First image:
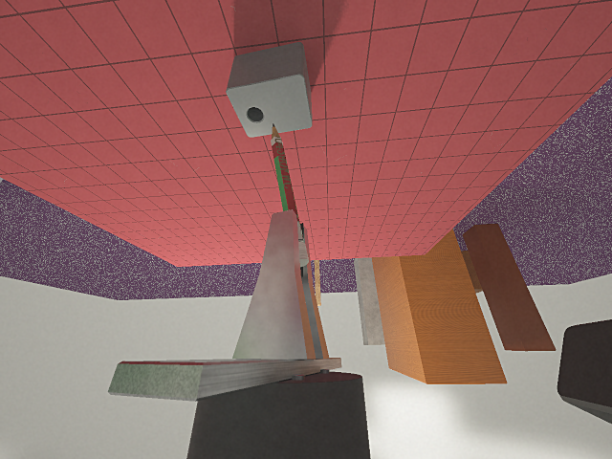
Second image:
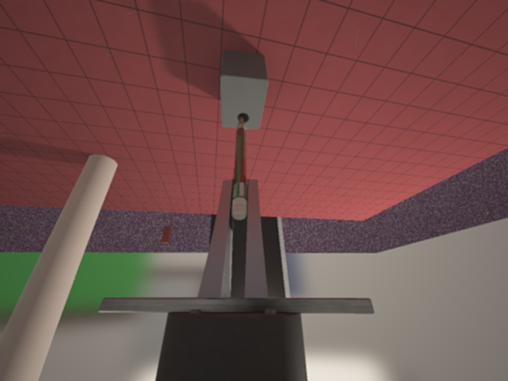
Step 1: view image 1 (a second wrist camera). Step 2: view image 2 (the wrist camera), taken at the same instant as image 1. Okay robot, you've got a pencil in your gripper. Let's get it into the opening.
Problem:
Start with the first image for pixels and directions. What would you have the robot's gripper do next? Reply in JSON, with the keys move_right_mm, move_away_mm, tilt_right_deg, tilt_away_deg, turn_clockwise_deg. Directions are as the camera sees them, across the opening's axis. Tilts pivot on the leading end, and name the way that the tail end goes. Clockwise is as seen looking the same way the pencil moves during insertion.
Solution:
{"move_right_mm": -14.8, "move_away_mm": 10.1, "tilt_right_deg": -9, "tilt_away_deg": 6, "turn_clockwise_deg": 0}
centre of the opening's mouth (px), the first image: (255,115)
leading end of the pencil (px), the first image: (273,124)
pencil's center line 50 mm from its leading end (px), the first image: (282,169)
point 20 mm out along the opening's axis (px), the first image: (253,131)
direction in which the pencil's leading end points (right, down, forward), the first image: [-0.19, -0.84, 0.50]
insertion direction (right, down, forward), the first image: [-0.02, -0.89, 0.46]
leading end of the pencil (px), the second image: (241,116)
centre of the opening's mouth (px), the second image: (242,118)
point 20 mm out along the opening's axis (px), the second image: (243,130)
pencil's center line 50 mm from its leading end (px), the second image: (240,146)
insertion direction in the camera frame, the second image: [-0.04, -0.87, 0.49]
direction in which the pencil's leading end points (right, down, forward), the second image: [-0.03, -0.76, 0.65]
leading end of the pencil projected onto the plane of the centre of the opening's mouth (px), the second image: (241,104)
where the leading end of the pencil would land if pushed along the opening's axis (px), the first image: (274,108)

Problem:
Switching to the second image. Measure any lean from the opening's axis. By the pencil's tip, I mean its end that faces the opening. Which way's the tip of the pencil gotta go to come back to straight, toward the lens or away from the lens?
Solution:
Toward

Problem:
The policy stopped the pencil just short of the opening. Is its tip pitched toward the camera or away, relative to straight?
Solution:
Its tip is pitched away from the camera.
